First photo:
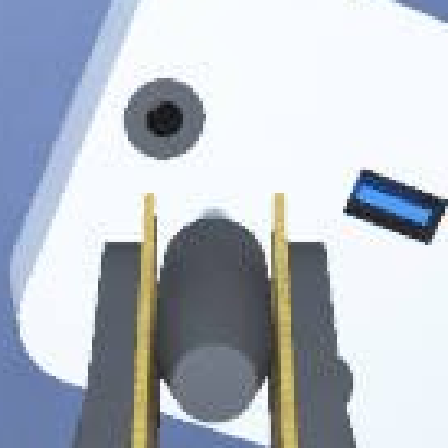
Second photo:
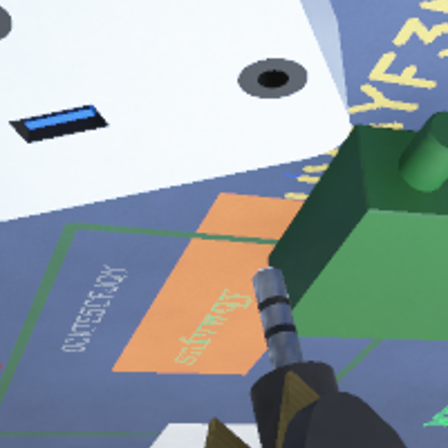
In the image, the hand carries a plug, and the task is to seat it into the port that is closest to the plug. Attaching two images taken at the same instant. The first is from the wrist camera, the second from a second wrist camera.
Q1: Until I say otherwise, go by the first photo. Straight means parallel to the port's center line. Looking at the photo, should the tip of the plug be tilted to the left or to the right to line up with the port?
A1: To the left.
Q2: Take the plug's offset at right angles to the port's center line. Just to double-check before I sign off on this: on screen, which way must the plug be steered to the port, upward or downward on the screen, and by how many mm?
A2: Upward, 4.0 mm
